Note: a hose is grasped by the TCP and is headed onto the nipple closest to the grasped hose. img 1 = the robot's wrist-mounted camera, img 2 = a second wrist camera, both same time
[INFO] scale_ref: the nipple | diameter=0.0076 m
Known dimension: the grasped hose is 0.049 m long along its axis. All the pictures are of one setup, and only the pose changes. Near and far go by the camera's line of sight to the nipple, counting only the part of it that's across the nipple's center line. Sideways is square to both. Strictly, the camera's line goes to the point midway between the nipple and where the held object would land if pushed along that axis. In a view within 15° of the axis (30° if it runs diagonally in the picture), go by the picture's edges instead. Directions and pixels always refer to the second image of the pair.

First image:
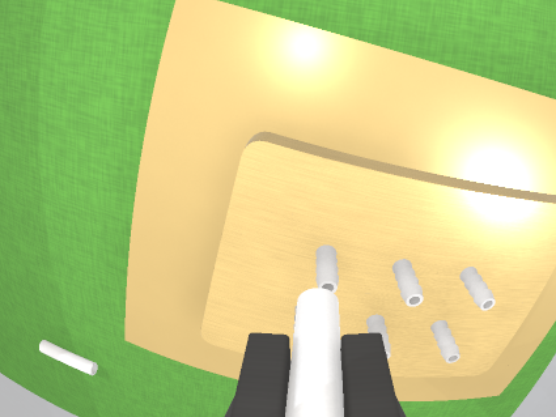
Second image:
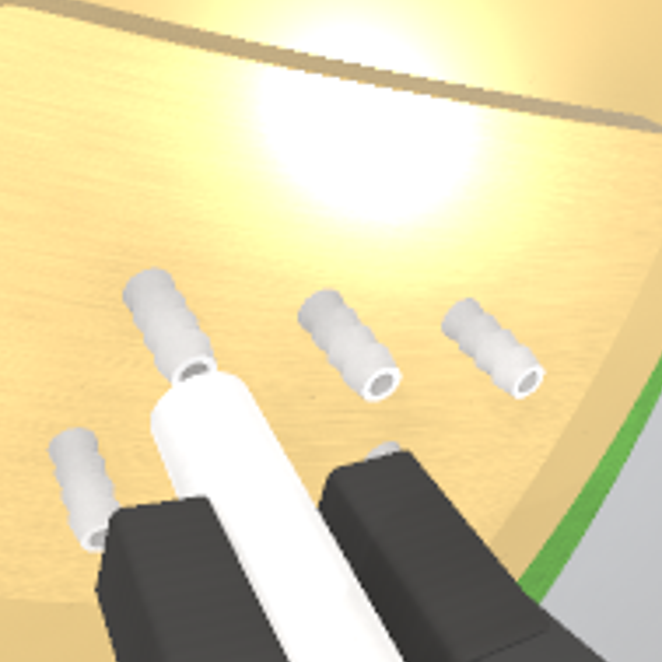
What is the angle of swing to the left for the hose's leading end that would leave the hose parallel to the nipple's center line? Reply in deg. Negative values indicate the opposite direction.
1

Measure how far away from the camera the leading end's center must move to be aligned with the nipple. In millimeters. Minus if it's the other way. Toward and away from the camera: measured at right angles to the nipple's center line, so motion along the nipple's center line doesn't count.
4.0

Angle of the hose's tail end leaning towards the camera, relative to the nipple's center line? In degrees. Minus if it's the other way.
1

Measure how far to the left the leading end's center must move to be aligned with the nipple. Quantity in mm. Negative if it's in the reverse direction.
-1.5

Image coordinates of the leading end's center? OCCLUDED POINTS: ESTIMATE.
[199, 410]

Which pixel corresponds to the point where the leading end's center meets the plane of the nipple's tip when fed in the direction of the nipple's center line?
[173, 360]

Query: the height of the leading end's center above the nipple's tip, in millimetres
10.4

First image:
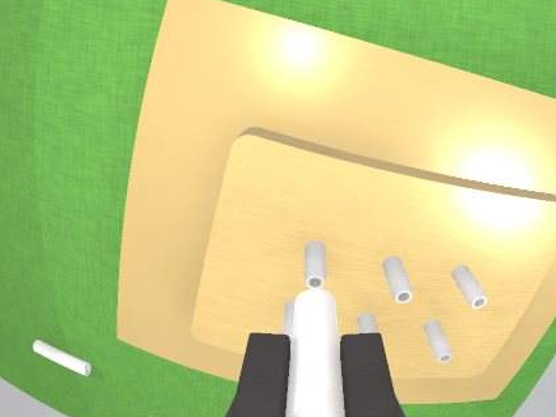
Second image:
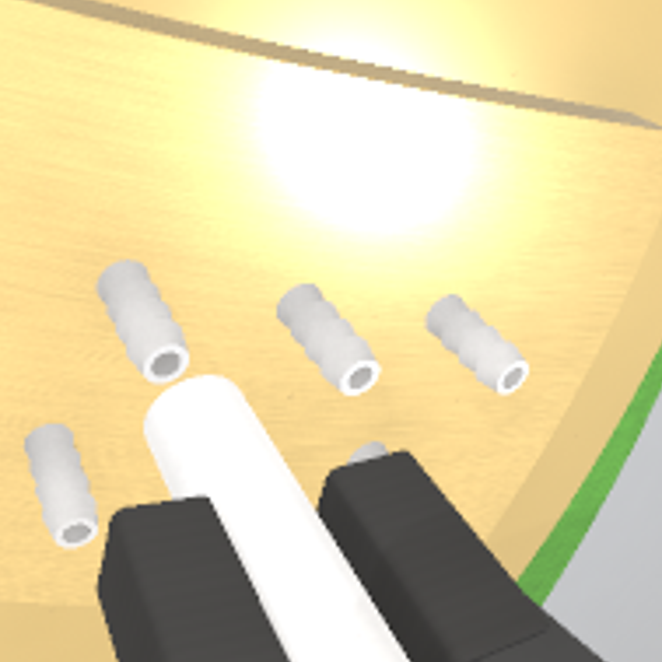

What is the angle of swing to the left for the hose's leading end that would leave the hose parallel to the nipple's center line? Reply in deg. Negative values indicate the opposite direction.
0

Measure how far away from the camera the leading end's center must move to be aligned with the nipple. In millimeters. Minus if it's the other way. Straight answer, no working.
0.0

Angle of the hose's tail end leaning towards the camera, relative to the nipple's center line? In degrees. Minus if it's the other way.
0

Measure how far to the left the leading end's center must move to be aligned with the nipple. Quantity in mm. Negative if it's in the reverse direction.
0.0

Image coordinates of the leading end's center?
[192, 414]

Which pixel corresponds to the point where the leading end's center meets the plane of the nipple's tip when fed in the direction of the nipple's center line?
[166, 364]

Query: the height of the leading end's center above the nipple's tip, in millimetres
10.7
